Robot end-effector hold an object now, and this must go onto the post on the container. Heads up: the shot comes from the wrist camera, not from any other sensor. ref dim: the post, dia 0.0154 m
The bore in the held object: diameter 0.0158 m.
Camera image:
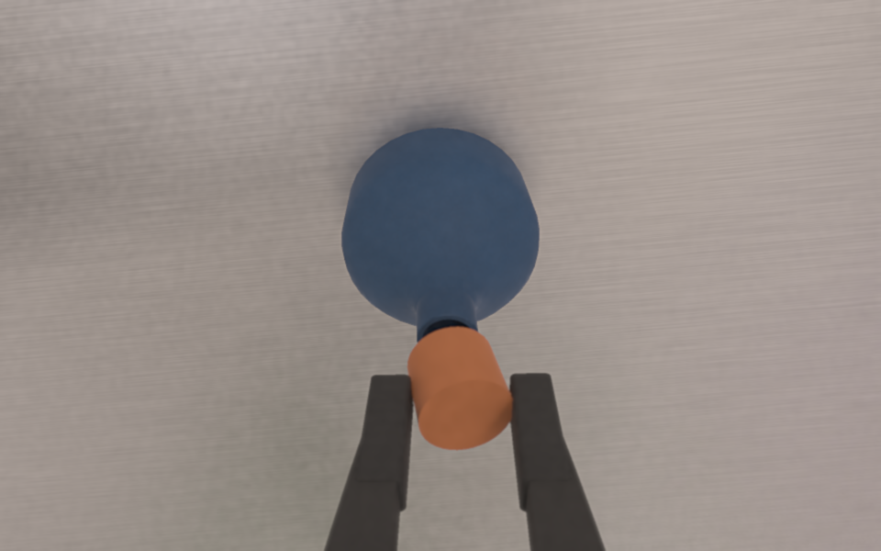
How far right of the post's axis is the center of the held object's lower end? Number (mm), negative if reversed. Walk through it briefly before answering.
Leading end at x=449, y=360, post at x=447, y=338
Gap along the axis ≈ 8.6 mm
Pushed straight on, it lands at x=448, y=335
Its miss has a component of 0.6 px right
Scale that way ≈ 4.08 px/mm
Offset = 0.6 / 4.08 = 0.1 mm
Answer: 0.1

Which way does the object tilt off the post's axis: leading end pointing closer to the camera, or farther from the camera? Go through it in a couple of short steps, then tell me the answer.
Leading end at x=449, y=360
10 mm back along its center line: x=459, y=391
If it were straight, that would be at x=452, y=394
The difference has a component of 1.7 px closer to the camera
At about 3.13 px/mm, that's 1.7 / 3.13 = 0.5 mm
Its tail end leans asin(0.5 / 10) = 3° that way, so its leading end points farther from the camera
Answer: farther

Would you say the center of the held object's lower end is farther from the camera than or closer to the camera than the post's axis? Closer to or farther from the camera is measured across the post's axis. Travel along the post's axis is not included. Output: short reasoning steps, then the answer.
Leading end at x=449, y=360, post at x=447, y=338
Gap along the axis ≈ 8.6 mm
Pushed straight on, it lands at x=448, y=335
Its miss has a component of 3.0 px closer to the camera
Scale that way ≈ 3.01 px/mm
Offset = 3.0 / 3.01 = 1.0 mm
Answer: closer

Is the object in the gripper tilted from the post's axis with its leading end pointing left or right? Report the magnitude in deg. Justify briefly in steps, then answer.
Leading end at x=449, y=360
10 mm back along its center line: x=459, y=391
If it were straight, that would be at x=452, y=394
The difference has a component of 7.0 px right
At about 4.64 px/mm, that's 7.0 / 4.64 = 1.5 mm
Its tail end leans asin(1.5 / 10) = 9° that way, so its leading end points left
Answer: left, 9°

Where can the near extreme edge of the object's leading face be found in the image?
x=447, y=327

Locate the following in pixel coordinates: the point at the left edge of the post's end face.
x=416, y=340

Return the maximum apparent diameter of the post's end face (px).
62 px

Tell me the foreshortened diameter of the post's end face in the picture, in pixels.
46 px

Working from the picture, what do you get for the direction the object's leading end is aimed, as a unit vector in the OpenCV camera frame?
[-0.18, -0.53, 0.83]

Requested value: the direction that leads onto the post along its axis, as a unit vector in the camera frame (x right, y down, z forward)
[-0.03, -0.59, 0.81]
